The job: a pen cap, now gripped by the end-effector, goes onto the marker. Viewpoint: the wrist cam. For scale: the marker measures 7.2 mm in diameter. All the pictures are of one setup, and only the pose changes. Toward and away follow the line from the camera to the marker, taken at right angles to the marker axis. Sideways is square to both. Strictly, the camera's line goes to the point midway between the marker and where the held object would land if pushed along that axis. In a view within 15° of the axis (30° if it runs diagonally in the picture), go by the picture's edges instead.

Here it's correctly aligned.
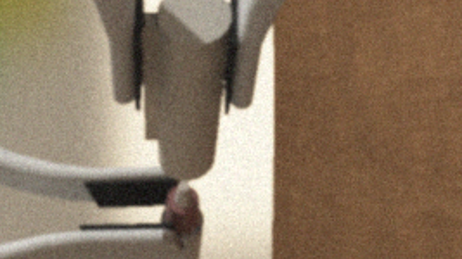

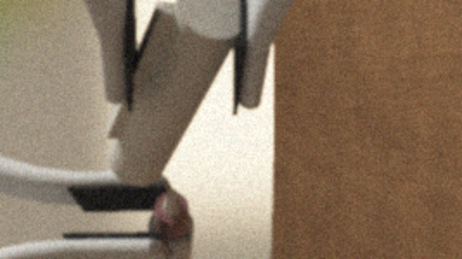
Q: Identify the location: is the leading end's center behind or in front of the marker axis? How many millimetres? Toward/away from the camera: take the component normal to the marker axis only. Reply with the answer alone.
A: behind, 4.5 mm

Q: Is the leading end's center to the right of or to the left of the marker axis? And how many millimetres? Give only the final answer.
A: left, 6.6 mm

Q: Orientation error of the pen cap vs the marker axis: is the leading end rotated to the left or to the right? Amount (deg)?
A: left, 16 degrees

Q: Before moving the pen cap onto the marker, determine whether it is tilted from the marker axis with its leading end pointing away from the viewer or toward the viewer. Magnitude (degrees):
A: toward, 6 degrees
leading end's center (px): (135,161)

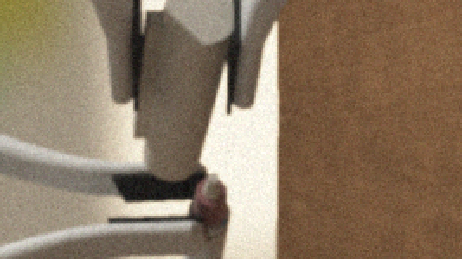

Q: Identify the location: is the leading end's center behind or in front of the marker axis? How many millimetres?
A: in front, 3.1 mm

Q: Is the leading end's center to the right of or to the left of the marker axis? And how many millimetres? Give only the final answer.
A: left, 8.3 mm

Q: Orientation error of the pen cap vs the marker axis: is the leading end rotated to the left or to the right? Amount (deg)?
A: left, 5 degrees

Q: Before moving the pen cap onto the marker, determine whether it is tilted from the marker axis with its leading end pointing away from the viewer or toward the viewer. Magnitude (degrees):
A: away, 1 degree
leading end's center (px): (171,155)

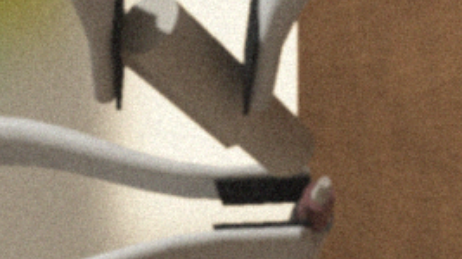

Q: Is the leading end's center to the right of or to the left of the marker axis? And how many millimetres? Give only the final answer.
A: left, 8.2 mm

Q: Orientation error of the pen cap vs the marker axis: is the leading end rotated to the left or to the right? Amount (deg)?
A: right, 33 degrees
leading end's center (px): (289,150)

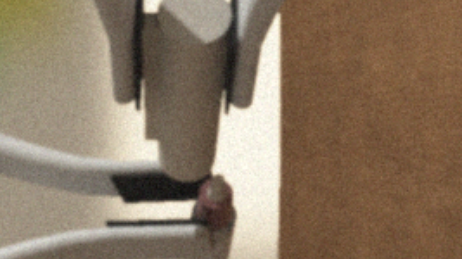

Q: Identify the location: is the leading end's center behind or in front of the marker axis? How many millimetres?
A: behind, 2.7 mm

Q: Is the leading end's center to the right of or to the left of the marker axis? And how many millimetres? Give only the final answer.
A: left, 6.3 mm

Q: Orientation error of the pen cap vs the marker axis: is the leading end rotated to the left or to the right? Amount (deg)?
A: 0 degrees

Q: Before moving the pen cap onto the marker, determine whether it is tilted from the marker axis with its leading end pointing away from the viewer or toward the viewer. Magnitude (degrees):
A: 0 degrees
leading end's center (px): (186,156)

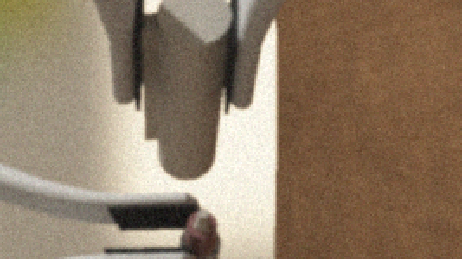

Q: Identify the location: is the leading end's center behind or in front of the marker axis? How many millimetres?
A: 0.0 mm

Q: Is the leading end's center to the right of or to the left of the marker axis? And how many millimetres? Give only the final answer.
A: left, 4.4 mm

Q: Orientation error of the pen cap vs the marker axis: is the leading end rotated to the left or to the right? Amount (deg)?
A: 0 degrees

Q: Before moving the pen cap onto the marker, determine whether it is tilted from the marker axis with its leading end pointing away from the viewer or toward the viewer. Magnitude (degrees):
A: 0 degrees
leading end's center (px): (186,155)

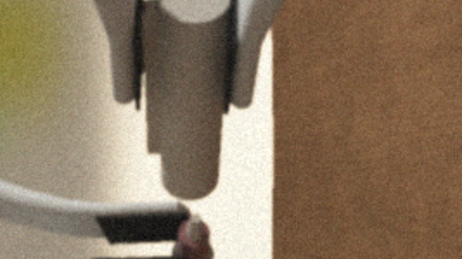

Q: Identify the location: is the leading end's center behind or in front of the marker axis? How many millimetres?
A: in front, 1.7 mm

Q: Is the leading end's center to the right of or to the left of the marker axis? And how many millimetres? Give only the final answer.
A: left, 1.9 mm

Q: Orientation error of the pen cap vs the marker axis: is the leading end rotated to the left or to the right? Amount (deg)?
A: right, 1 degree

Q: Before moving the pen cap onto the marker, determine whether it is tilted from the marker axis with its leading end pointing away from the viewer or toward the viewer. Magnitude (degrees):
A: toward, 6 degrees
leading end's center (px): (189,177)

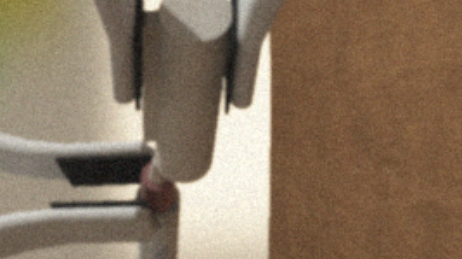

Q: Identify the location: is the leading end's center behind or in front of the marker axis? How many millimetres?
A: in front, 0.8 mm

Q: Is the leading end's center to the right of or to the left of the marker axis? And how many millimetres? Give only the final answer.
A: right, 4.7 mm

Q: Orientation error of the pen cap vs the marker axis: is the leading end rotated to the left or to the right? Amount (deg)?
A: left, 1 degree

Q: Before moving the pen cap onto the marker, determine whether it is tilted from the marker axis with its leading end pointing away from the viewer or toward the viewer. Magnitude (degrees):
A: toward, 1 degree
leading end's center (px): (183,158)
